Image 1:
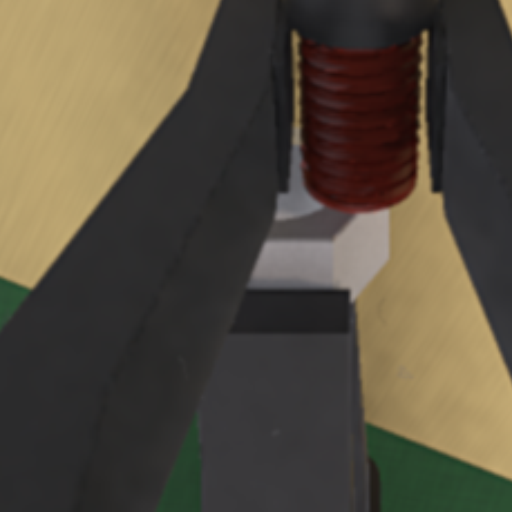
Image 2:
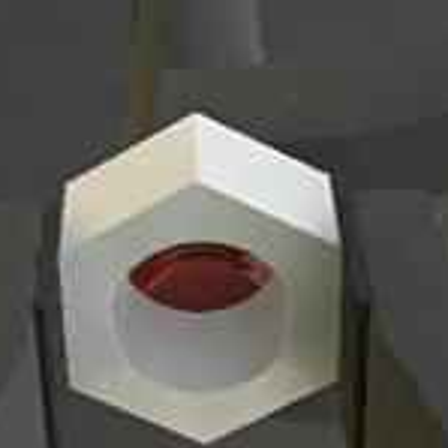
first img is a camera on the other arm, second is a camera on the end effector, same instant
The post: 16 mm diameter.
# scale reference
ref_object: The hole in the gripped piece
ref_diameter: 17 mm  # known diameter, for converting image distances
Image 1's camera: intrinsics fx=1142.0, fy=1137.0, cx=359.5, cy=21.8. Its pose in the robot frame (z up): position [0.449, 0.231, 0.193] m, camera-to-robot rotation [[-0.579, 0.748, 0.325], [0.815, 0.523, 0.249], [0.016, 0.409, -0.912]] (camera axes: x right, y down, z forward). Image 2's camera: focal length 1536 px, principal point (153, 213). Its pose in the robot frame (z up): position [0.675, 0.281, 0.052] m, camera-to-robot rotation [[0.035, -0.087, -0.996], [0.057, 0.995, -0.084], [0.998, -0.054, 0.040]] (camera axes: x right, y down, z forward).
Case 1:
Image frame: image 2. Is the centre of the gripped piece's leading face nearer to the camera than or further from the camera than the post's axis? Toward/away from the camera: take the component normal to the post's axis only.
nearer
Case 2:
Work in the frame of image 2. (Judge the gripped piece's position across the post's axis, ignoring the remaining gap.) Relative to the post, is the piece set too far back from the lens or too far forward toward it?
Too far forward toward the lens, 10.8 mm.
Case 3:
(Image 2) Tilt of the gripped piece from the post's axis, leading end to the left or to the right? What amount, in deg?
0 degrees
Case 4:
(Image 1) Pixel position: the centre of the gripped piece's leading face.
(279, 179)
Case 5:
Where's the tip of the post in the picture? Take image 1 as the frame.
(359, 180)
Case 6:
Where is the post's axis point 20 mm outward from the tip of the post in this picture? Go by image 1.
(359, 294)
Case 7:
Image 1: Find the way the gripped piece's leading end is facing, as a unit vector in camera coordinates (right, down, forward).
[0.00, -0.88, -0.47]
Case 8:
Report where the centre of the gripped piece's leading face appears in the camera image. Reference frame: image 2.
(199, 242)
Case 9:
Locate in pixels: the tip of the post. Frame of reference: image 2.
(204, 329)
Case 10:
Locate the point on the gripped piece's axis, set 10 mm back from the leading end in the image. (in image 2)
(200, 297)
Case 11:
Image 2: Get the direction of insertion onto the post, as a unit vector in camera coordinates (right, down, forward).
[0.01, -0.51, 0.86]
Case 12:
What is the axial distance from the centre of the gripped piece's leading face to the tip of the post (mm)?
0.2 mm
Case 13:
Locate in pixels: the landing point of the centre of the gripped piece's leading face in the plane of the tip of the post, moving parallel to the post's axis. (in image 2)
(199, 241)
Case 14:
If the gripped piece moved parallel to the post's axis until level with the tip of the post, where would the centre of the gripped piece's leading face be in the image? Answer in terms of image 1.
(279, 178)
